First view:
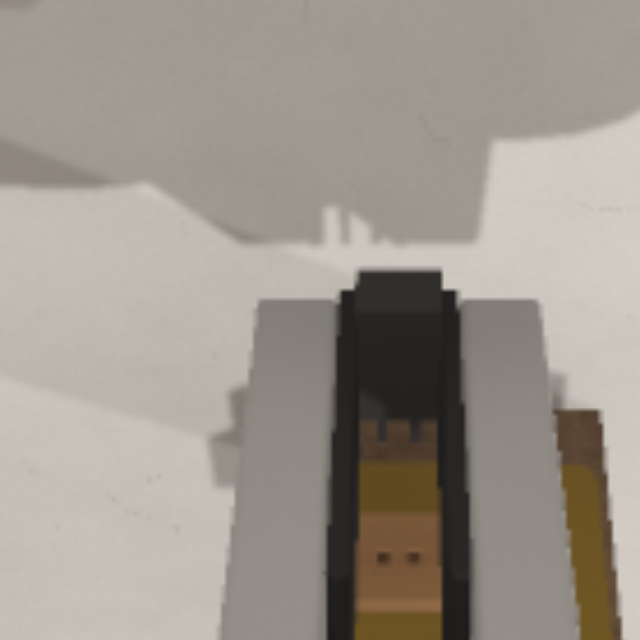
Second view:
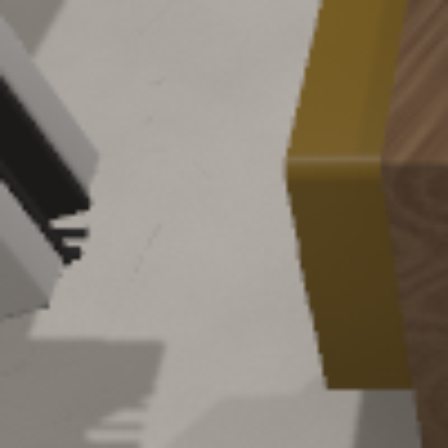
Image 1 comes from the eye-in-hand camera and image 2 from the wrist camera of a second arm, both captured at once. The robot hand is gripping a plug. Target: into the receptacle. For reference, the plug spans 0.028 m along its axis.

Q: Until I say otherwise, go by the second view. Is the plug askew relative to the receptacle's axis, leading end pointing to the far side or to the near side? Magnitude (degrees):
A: Hard to tell from this view: probably between 23° to the near side and 6° to the far side. I'd look again from closer, or from another side.

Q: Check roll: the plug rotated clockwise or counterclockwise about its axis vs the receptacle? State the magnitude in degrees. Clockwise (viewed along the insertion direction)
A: Unclear from this view: probably between 20° clockwise and 8° counterclockwise. A closer look or another angle would help.

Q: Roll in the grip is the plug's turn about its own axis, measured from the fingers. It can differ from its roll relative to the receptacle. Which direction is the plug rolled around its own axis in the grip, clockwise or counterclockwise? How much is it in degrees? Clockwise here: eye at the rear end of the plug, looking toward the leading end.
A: Unclear from this view: probably between 7° clockwise and 21° counterclockwise. I'd look again from closer, or from another side.

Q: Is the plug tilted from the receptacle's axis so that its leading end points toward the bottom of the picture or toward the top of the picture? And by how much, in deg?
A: Unclear from this view: somewhere between 9° up and 20° down. A closer look or another angle would help.
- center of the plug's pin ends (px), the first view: [399, 437]
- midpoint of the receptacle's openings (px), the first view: [399, 556]
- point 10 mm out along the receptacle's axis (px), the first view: [399, 517]
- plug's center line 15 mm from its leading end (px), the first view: [398, 362]
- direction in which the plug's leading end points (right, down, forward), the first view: [0.01, 0.69, 0.72]
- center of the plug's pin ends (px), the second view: [84, 243]
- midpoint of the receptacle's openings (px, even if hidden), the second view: [311, 240]
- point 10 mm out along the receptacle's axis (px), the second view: [229, 241]
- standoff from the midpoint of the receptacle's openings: 28.0 mm
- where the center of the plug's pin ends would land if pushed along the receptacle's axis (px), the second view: [311, 240]
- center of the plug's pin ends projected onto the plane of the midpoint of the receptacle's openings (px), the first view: [399, 556]
